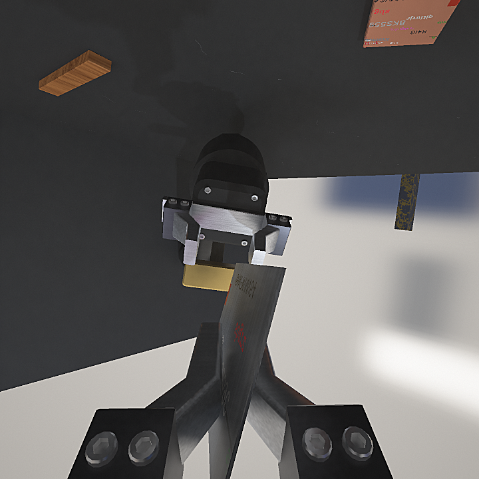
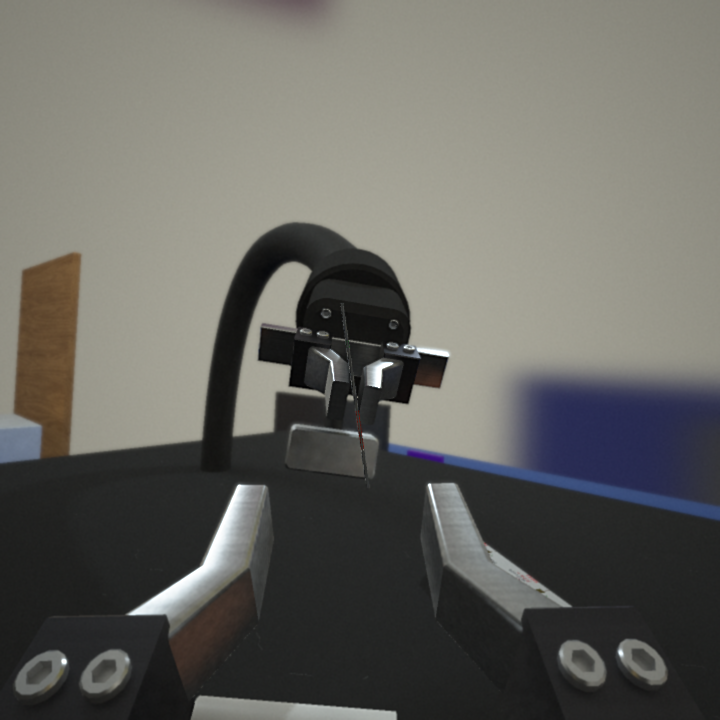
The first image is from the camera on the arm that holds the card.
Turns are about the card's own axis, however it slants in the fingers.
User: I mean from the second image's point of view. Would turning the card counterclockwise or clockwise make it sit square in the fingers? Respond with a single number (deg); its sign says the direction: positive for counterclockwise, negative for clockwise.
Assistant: -16
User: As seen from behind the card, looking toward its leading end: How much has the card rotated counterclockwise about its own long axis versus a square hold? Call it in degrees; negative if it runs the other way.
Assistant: -16
